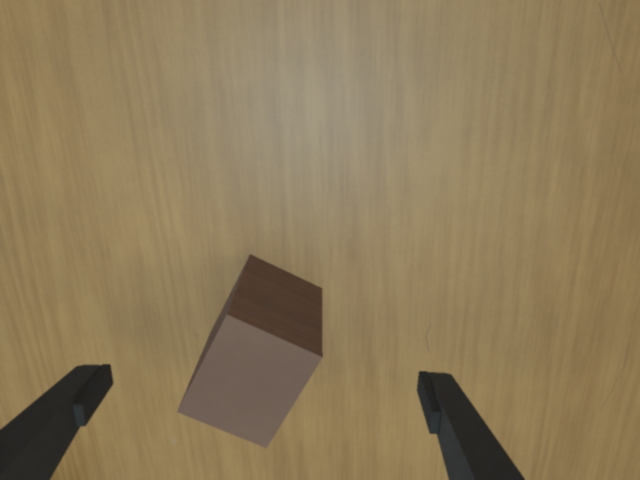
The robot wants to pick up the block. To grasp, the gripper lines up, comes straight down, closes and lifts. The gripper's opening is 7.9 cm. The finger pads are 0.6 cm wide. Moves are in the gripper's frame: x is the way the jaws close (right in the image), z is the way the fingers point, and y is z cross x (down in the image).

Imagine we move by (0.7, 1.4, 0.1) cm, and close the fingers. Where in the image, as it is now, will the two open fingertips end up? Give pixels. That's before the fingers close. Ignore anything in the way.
(146, 413) and (436, 419)

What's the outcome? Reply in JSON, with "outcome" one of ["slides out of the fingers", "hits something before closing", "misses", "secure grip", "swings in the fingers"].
{"outcome": "misses"}

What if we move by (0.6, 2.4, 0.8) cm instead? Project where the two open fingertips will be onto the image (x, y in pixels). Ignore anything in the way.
(154, 425) and (424, 431)

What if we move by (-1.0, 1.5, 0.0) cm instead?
(83, 419) and (375, 426)
